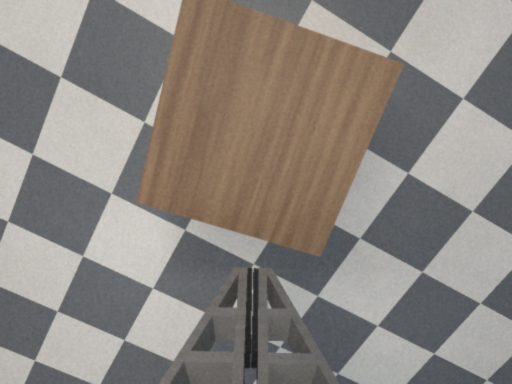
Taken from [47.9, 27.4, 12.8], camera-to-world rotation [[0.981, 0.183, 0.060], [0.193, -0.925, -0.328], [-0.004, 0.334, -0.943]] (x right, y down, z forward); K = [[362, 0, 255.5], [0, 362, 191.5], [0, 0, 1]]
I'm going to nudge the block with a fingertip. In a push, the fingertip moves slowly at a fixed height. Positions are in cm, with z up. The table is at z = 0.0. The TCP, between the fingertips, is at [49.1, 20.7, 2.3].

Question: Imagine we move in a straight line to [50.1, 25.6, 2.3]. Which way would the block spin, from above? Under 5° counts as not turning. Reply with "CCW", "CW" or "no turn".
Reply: CCW
